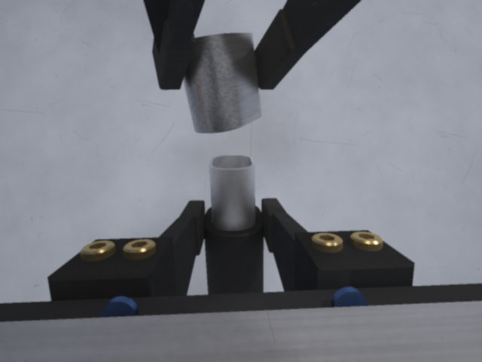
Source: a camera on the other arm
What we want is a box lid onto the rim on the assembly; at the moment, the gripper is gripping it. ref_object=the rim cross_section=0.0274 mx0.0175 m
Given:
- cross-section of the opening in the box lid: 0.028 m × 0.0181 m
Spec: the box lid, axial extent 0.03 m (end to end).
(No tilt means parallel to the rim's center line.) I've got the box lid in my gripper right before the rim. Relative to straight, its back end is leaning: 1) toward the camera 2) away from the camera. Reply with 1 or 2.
1

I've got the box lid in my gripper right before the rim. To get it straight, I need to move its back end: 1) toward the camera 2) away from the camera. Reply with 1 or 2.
2

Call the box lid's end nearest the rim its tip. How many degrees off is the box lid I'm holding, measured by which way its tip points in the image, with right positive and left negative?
7.9°
